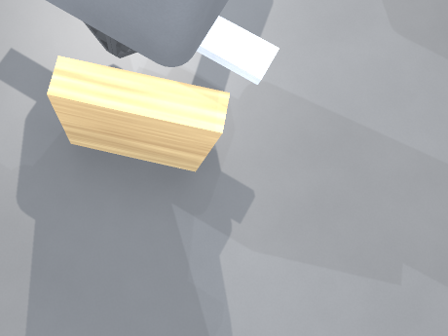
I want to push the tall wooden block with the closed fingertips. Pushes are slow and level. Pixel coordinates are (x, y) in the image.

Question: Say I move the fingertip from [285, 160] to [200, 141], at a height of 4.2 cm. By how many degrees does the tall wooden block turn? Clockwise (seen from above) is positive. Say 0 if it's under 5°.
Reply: 0
